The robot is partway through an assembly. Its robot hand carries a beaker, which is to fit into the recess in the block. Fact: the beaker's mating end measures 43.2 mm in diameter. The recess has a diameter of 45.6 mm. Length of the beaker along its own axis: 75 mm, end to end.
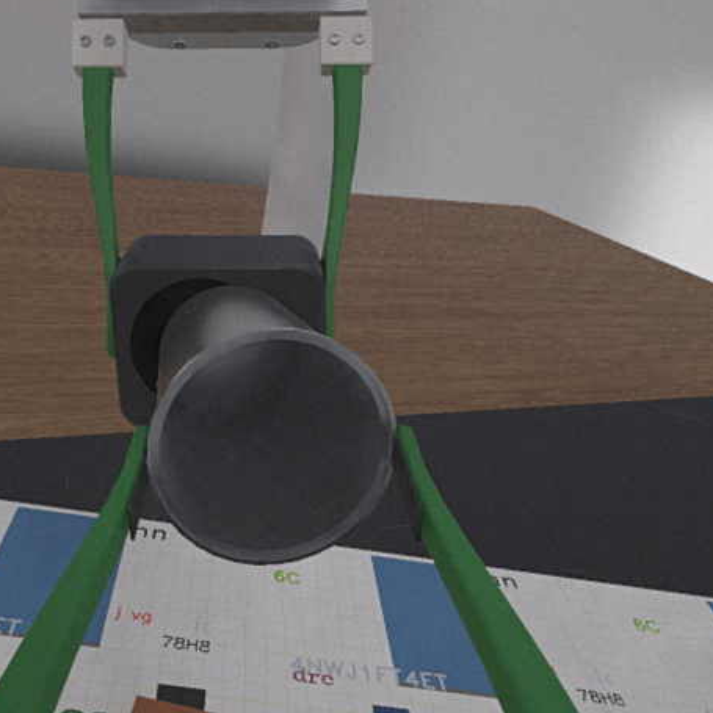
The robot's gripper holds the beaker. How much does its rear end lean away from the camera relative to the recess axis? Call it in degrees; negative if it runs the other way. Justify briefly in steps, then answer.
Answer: Leading end at [230, 355]
50 mm back along its center line: [256, 412]
If it were straight, that would be at [222, 441]
The difference has a component of 31.0 px toward the camera
At about 3.59 px/mm, that's 31.0 / 3.59 = 8.6 mm
Its rear end leans asin(8.6 / 50) = 10° that way, so its leading end points away from the camera
Final answer: -10

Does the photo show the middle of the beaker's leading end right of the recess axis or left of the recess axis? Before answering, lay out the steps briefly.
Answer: Leading end at [230, 355], recess at [203, 348]
Gap along the axis ≈ 5.2 mm
Pushed straight in, it lands at [231, 348]
Its miss has a component of 28.0 px right
Scale that way ≈ 3.23 px/mm
Offset = 28.0 / 3.23 = 8.7 mm
Final answer: right

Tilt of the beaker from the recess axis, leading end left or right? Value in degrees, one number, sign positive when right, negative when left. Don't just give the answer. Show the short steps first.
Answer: Leading end at [230, 355]
50 mm back along its center line: [256, 412]
If it were straight, that would be at [222, 441]
The difference has a component of 29.0 px right
At about 4.13 px/mm, that's 29.0 / 4.13 = 7.0 mm
Its rear end leans asin(7.0 / 50) = 8° that way, so its leading end points left
Final answer: -8

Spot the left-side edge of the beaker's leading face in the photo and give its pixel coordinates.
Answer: [159, 348]

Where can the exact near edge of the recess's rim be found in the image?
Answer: [212, 279]

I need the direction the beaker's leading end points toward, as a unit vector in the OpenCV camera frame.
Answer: [-0.14, -0.28, 0.95]

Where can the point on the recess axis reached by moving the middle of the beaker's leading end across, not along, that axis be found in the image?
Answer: [202, 355]
